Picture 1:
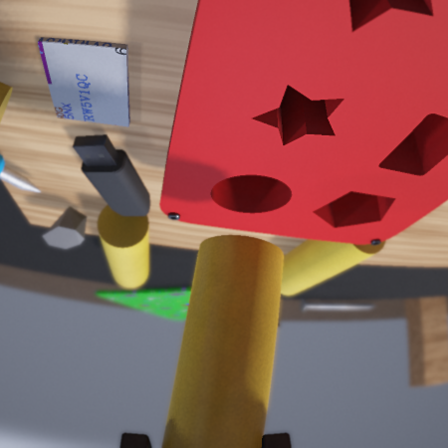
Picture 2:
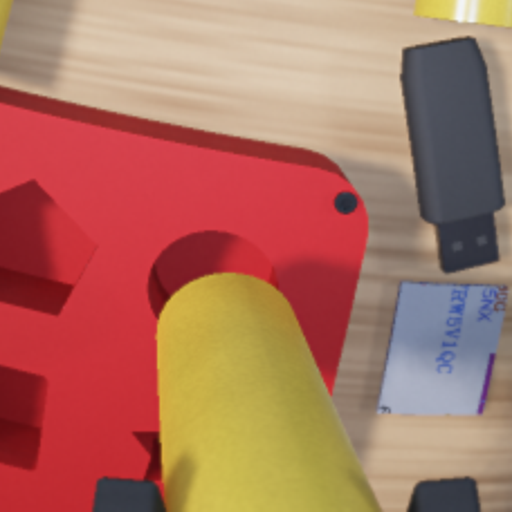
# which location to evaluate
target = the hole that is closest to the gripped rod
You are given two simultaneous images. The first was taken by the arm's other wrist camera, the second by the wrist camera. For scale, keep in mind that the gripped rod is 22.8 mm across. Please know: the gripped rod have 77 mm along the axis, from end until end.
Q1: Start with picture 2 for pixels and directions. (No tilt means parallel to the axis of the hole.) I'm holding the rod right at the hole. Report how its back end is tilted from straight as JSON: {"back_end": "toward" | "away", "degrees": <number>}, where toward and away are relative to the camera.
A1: {"back_end": "away", "degrees": 3}
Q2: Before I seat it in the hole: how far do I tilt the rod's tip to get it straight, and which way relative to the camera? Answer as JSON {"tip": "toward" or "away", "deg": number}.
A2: {"tip": "away", "deg": 3}
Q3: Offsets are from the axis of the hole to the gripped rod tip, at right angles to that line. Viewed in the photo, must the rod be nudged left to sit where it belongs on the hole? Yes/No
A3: Yes
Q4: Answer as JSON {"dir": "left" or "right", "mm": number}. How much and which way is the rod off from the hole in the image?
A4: {"dir": "right", "mm": 3}
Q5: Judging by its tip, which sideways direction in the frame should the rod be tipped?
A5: Right
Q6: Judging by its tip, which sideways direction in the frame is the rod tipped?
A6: Left
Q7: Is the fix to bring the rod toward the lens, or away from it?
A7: Toward the lens, 1 mm.
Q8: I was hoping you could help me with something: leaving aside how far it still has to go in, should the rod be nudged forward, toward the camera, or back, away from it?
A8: forward
